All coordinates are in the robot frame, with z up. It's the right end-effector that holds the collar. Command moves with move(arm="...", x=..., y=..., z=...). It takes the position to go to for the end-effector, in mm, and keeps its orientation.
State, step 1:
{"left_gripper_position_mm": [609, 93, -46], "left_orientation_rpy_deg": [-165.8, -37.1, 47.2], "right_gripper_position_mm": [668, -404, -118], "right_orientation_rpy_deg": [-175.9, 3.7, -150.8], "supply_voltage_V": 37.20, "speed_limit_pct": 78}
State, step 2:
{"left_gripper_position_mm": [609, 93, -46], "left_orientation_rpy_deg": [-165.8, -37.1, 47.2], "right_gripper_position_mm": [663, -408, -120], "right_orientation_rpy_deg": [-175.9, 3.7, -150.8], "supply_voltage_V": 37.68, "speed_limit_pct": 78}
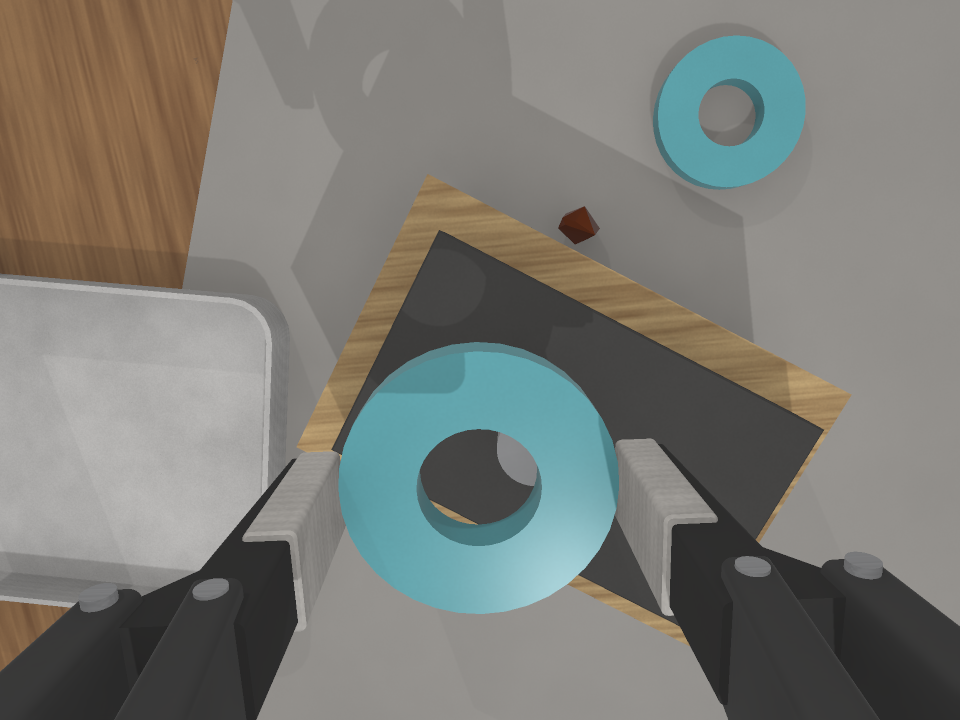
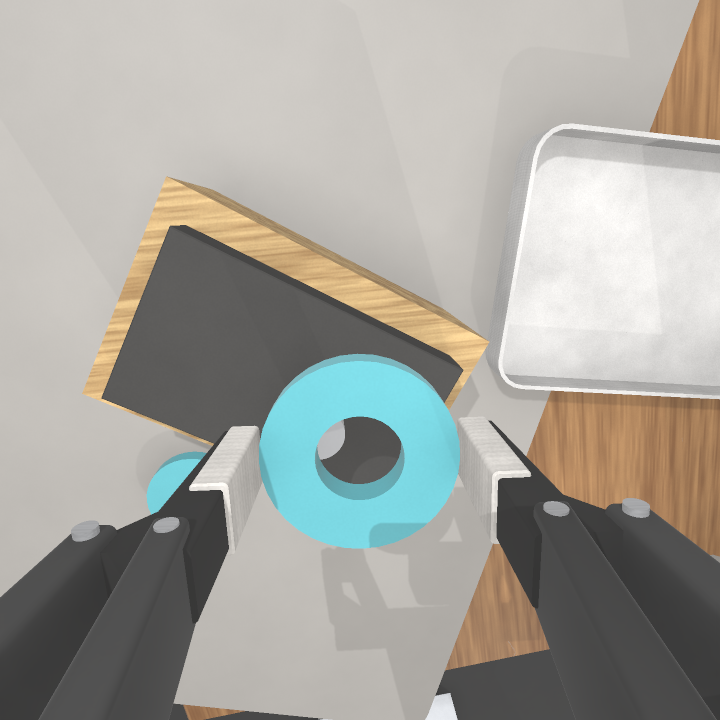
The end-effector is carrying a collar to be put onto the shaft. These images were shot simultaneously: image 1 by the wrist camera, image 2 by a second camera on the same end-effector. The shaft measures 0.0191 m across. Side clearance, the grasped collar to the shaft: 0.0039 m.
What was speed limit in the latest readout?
78%
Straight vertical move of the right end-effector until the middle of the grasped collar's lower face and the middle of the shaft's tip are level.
move(arm="right", x=663, y=-408, z=-132)
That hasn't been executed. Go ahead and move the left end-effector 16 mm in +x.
move(arm="left", x=625, y=93, z=-46)
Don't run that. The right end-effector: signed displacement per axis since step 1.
[-5, -4, -2]
